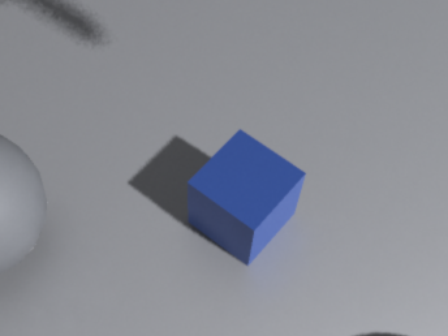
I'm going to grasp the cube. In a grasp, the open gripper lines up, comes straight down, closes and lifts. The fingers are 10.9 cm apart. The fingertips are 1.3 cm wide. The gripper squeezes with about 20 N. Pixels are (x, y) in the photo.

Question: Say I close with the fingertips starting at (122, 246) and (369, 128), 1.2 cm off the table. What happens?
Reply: It's held firmly, and lifts cleanly.
